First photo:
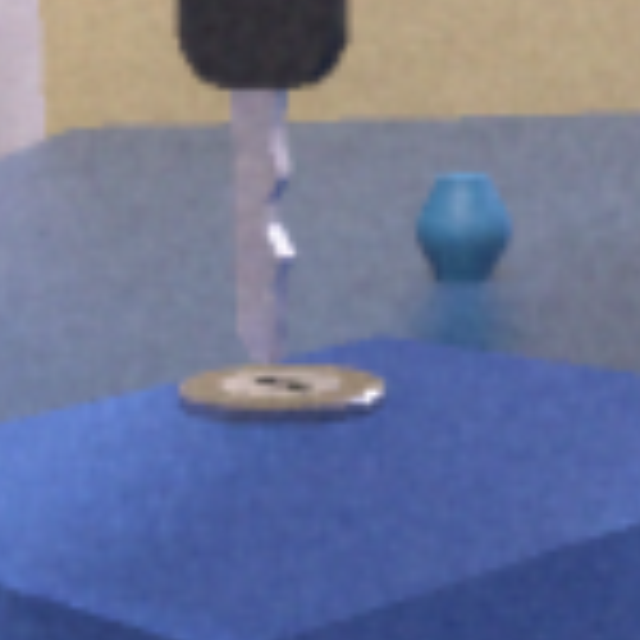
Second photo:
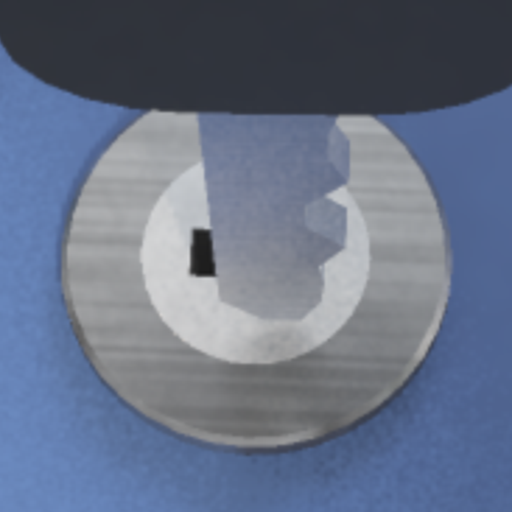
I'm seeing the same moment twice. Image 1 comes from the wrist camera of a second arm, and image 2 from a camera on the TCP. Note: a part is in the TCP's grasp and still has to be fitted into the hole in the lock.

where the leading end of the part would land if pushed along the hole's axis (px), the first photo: (267, 392)
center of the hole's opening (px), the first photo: (280, 383)
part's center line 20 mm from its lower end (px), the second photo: (278, 153)
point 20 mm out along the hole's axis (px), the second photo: (245, 103)
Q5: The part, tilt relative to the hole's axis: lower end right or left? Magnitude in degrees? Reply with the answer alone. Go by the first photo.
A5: 0.0°
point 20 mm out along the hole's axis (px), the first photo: (277, 192)
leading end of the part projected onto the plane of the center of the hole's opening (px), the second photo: (283, 321)
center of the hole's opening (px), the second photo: (255, 254)
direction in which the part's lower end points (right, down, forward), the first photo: [0.07, 0.98, 0.21]
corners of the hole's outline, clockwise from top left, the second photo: (191, 228), (322, 233), (320, 281), (189, 276)
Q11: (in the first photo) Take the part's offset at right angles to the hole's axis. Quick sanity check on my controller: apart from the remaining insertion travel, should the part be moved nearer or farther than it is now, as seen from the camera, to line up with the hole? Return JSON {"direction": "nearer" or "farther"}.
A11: {"direction": "farther"}
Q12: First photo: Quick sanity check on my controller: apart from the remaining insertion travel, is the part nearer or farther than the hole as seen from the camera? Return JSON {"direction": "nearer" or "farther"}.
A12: {"direction": "nearer"}
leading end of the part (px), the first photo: (266, 361)
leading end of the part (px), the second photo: (282, 302)
